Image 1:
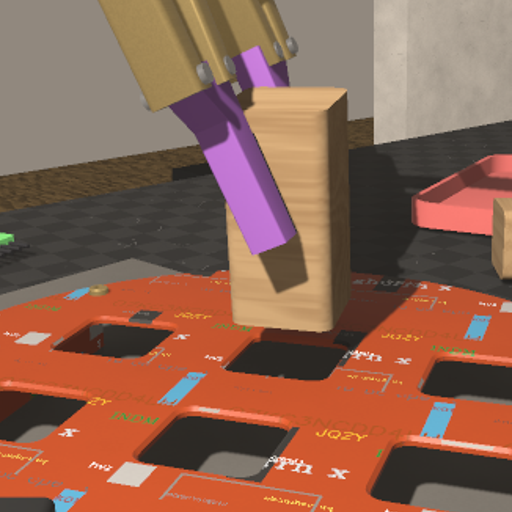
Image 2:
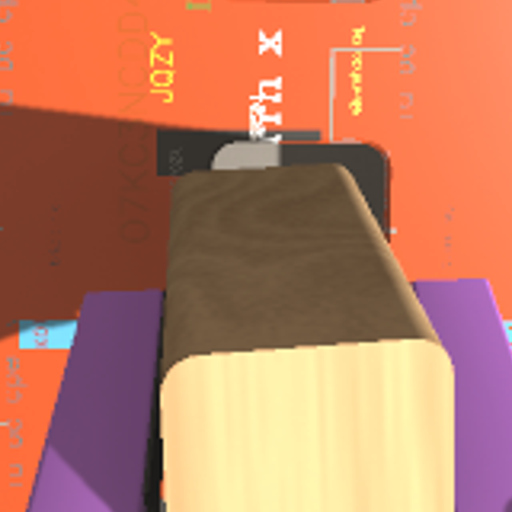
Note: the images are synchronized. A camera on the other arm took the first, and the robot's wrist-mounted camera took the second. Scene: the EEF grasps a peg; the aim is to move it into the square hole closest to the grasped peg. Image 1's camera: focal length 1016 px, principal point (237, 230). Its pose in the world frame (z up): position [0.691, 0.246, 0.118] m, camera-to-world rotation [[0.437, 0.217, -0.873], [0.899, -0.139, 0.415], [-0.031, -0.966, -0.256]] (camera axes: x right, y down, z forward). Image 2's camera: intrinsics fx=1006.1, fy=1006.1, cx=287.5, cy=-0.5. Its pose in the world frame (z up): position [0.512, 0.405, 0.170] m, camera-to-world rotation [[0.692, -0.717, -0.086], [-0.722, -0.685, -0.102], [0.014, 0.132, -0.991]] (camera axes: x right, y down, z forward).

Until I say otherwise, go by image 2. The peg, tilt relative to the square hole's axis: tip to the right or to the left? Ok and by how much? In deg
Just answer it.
Left, 5 degrees
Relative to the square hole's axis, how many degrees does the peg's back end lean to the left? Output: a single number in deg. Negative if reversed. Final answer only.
-5
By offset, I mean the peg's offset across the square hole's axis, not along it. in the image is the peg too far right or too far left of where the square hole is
too far left
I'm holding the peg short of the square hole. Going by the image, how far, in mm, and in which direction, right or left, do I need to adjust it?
5 mm, right
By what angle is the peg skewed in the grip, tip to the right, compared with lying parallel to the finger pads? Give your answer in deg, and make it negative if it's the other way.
-5
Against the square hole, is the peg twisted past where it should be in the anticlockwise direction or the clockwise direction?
anticlockwise
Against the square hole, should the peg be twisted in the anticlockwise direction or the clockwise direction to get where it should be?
clockwise
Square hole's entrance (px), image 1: (287, 355)
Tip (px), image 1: (293, 307)
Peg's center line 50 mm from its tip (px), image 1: (285, 120)
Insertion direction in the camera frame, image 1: [0.03, 0.97, 0.26]
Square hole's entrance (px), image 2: (298, 228)
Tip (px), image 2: (265, 255)
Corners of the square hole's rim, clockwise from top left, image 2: (212, 144), (386, 145), (382, 310), (212, 309)
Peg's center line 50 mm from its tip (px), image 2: (305, 451)
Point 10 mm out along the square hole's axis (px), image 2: (300, 252)
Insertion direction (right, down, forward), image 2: [-0.01, -0.13, 0.99]
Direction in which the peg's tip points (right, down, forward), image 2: [-0.10, -0.13, 0.99]
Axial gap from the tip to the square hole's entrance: 12 mm
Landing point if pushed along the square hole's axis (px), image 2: (266, 227)
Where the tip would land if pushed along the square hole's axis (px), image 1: (293, 348)
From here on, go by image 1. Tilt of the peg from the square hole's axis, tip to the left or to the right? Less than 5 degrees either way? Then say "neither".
neither
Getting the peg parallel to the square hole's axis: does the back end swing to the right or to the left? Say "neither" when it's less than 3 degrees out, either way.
neither
